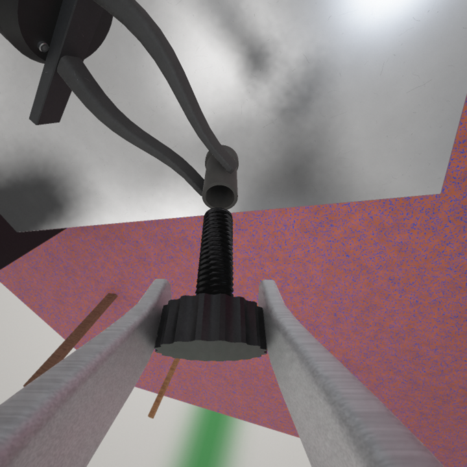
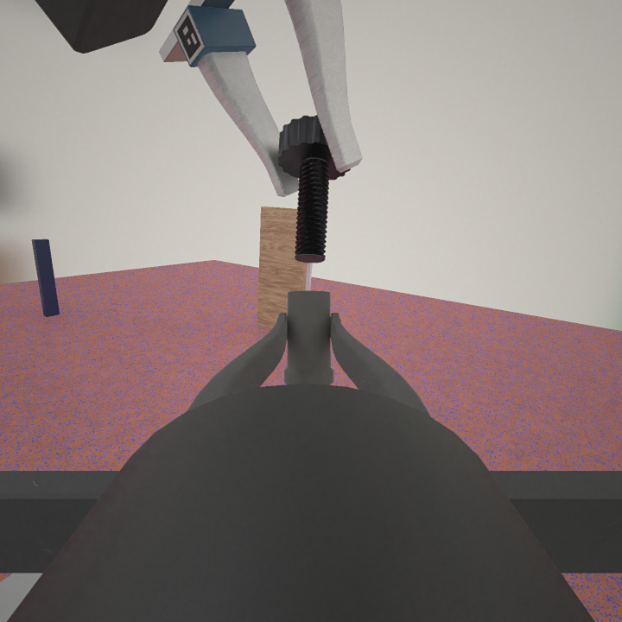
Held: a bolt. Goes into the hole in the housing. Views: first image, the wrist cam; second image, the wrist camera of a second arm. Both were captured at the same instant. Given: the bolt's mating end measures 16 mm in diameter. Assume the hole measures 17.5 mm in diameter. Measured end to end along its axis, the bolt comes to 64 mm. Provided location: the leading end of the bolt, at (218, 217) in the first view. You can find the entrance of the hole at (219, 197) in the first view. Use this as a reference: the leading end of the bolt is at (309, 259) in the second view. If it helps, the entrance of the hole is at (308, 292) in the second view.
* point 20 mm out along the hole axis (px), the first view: (218, 220)
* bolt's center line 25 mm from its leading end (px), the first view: (216, 256)
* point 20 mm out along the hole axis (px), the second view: (308, 253)
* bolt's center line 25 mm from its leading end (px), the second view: (312, 211)
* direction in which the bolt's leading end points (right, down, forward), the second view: [-0.05, 0.99, -0.10]
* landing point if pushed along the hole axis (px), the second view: (309, 293)
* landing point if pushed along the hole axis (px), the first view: (219, 197)

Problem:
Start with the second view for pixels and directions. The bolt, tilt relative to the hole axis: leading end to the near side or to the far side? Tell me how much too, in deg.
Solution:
near side, 2.9 deg

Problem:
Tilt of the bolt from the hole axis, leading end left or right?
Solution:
left

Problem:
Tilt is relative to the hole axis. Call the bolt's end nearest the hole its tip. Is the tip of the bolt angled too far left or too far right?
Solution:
Too far left

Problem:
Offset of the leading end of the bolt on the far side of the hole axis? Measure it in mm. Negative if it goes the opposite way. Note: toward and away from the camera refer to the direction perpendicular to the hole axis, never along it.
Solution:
0

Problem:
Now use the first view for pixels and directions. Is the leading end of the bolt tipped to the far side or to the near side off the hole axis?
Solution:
near side

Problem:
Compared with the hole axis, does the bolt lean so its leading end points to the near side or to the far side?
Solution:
near side
